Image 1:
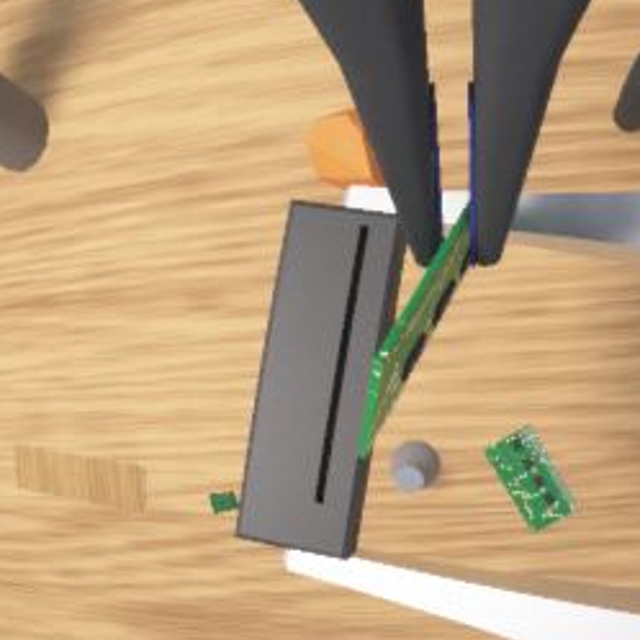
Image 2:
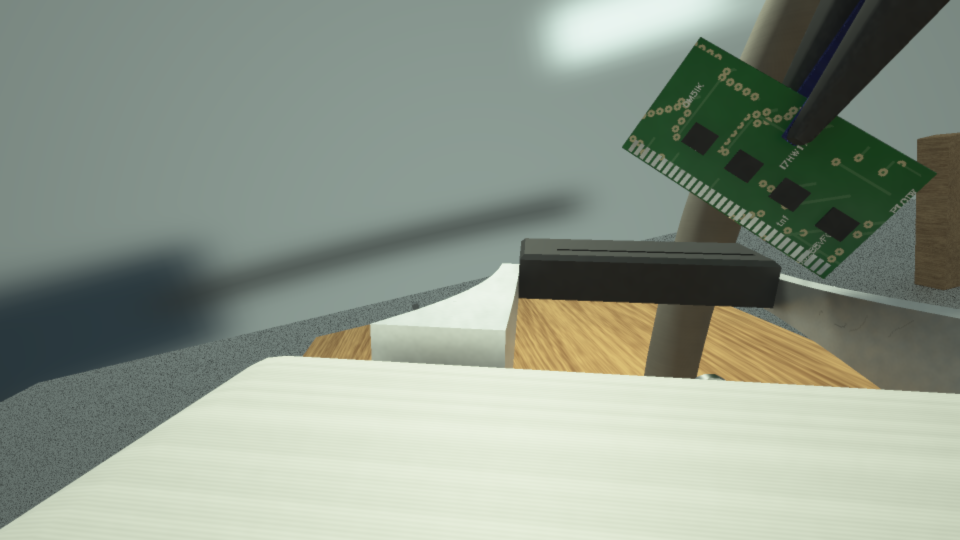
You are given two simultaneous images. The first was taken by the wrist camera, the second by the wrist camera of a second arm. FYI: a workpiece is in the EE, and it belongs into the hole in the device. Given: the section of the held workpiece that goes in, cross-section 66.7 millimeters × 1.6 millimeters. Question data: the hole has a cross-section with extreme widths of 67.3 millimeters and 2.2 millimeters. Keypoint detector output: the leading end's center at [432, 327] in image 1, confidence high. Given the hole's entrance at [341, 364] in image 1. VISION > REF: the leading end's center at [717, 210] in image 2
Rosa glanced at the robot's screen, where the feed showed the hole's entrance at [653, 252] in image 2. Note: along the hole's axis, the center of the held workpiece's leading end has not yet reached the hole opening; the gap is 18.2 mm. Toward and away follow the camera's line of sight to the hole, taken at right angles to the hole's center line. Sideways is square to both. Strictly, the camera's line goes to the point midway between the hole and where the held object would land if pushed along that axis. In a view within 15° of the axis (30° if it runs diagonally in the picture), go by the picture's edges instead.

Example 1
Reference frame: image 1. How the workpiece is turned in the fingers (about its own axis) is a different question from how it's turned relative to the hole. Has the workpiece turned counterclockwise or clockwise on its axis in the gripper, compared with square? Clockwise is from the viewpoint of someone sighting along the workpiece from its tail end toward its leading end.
Clockwise

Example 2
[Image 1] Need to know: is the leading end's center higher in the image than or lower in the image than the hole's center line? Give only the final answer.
Higher

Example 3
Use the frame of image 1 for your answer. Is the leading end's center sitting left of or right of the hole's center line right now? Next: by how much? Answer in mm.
Right, 22.3 mm

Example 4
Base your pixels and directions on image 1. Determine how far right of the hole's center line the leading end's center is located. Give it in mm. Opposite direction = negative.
22.3

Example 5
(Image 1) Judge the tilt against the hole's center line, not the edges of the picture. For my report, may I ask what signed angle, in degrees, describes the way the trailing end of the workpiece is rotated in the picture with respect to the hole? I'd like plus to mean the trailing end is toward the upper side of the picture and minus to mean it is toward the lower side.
+29°

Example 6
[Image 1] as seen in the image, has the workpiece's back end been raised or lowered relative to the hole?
it's been raised.

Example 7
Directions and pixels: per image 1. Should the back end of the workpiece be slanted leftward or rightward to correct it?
It should be slanted leftward.

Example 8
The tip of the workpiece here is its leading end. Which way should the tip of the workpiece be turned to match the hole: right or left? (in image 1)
Right

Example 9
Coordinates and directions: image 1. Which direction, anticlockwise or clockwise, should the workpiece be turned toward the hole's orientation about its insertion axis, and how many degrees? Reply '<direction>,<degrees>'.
anticlockwise,16

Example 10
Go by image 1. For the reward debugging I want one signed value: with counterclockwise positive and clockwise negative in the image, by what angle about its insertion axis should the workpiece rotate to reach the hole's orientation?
16°
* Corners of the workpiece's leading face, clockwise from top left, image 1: [483, 227], [489, 230], [367, 454], [359, 450]
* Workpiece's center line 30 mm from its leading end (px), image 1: [459, 232]
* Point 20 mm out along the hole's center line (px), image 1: [325, 361]
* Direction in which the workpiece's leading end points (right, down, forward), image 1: [-0.13, 0.55, 0.82]
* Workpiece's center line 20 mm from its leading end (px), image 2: [770, 149]
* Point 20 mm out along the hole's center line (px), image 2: [660, 195]
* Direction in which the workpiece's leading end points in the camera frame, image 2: [-0.50, 0.77, 0.40]
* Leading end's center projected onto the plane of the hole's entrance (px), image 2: [708, 269]
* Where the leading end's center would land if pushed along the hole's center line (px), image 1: [435, 333]

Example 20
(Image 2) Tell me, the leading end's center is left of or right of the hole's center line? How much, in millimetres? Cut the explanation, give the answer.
Right, 16.8 mm

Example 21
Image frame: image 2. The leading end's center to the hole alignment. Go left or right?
Left

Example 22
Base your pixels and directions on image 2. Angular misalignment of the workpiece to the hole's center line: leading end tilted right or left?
Left

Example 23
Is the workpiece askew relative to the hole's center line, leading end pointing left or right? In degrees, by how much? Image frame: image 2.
Left, 31°
